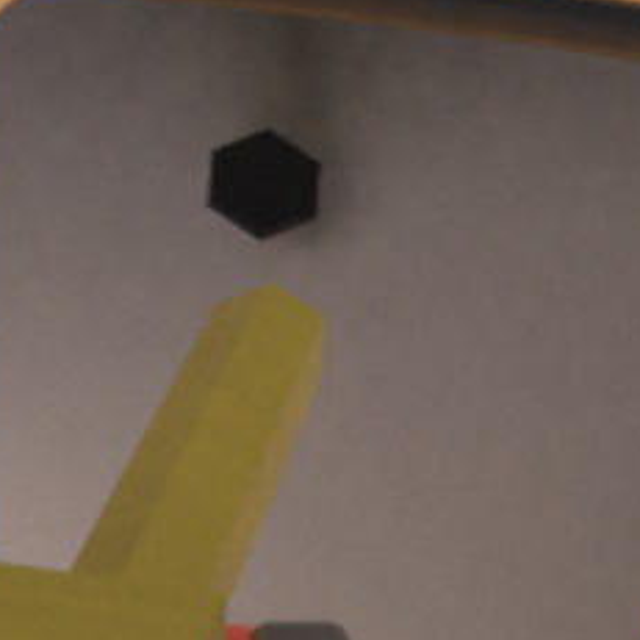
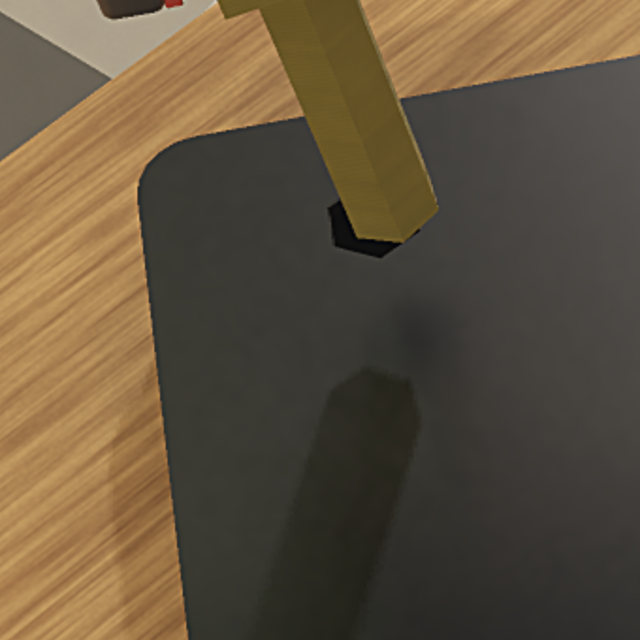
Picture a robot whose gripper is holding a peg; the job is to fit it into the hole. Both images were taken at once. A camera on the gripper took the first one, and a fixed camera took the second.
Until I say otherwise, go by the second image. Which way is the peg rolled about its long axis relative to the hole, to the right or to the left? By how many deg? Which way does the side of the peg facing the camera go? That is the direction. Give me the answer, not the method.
5 deg right
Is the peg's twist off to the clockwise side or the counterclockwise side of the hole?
counterclockwise
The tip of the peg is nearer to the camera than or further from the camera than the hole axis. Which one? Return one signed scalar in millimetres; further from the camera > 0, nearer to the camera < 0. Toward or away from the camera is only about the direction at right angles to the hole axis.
-8.9
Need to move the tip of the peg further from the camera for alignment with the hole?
Yes
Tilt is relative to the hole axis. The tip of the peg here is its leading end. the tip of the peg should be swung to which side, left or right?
left
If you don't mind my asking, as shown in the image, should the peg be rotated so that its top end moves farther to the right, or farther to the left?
Its top end should move 7° farther to the right.
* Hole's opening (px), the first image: [263, 186]
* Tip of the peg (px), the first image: [269, 337]
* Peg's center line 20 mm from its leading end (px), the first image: [213, 454]
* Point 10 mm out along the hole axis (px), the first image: [251, 233]
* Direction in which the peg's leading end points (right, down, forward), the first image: [0.22, -0.59, 0.78]
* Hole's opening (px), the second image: [373, 218]
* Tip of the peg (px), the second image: [392, 205]
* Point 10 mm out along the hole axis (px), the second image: [363, 167]
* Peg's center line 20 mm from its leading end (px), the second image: [349, 100]
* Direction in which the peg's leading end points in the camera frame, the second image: [0.22, 0.60, 0.77]
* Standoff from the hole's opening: 13.1 mm
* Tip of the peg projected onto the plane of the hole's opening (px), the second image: [406, 271]
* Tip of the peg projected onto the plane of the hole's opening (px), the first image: [283, 270]
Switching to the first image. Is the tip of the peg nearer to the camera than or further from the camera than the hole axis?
Further
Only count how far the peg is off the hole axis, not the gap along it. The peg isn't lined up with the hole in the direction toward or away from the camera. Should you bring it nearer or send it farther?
Nearer
